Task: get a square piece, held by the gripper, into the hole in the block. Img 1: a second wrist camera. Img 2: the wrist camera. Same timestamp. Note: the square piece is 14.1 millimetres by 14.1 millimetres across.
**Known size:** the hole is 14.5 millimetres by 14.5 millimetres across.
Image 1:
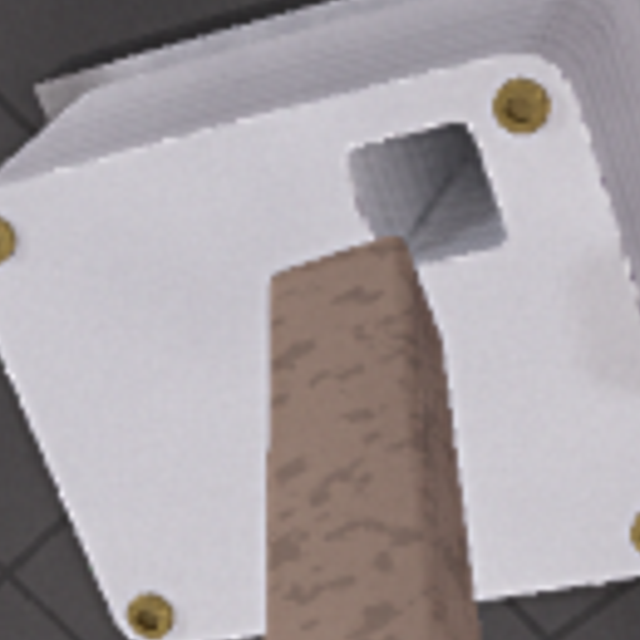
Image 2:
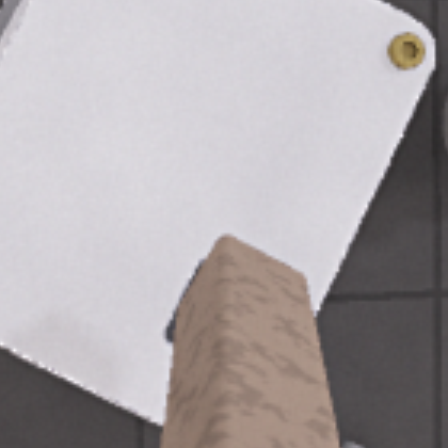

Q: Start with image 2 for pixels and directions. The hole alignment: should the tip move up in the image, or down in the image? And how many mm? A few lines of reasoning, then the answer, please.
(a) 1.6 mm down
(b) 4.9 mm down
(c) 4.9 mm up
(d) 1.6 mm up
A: Tip at (242,296), hole at (223,317)
Gap along the axis ≈ 19.7 mm
Pushed straight in, it lands at (210,286)
Its miss has a component of 31.5 px up in the image
Scale that way ≈ 6.48 px/mm
Offset = 31.5 / 6.48 = 4.9 mm
Final answer: b

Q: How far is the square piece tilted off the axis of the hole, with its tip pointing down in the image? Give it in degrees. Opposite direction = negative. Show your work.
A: Tip at (242,296)
50 mm back along its center line: (246,419)
If it were straight, that would be at (356,332)
The difference has a component of 86.3 px down in the image
At about 9.11 px/mm, that's 86.3 / 9.11 = 9.5 mm
Its back end leans asin(9.5 / 50) = 11° that way, so its tip points up in the image
Final answer: -11

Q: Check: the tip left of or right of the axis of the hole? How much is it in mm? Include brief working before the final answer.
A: Tip at (242,296), hole at (223,317)
Gap along the axis ≈ 19.7 mm
Pushed straight in, it lands at (210,286)
Its miss has a component of 13.2 px left
Scale that way ≈ 6.4 px/mm
Offset = 13.2 / 6.4 = 2.1 mm
Final answer: Left, 2.1 mm

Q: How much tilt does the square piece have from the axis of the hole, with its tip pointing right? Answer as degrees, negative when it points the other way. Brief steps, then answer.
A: Tip at (242,296)
50 mm back along its center line: (246,419)
If it were straight, that would be at (356,332)
The difference has a component of 104.2 px left
At about 8.97 px/mm, that's 104.2 / 8.97 = 11.6 mm
Its back end leans asin(11.6 / 50) = 13° that way, so its tip points right
Final answer: 13

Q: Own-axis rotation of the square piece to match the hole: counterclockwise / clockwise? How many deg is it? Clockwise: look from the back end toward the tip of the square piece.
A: Counterclockwise, 1°
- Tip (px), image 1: (356,314)
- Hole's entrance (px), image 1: (425,198)
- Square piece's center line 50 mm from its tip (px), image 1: (373,588)
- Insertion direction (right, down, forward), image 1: [0.30, -0.58, 0.76]
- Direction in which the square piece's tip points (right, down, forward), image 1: [0.00, -0.62, 0.79]
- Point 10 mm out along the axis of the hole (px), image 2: (239,324)
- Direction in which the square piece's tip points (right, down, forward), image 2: [-0.01, -0.01, 1.00]
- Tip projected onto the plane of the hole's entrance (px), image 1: (408,239)
